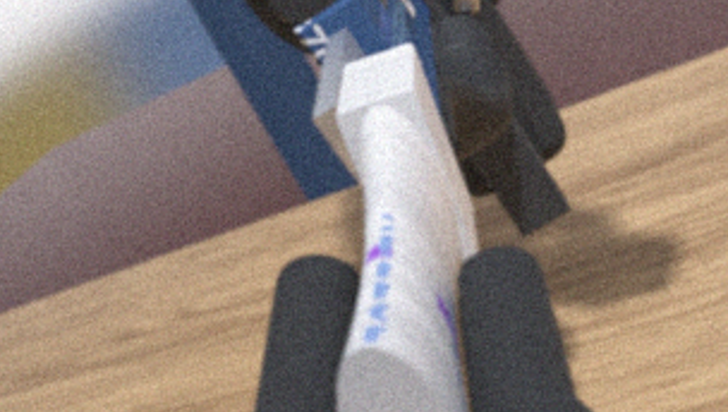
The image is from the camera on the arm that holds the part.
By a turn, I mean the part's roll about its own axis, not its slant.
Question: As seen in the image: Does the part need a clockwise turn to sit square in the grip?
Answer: Yes
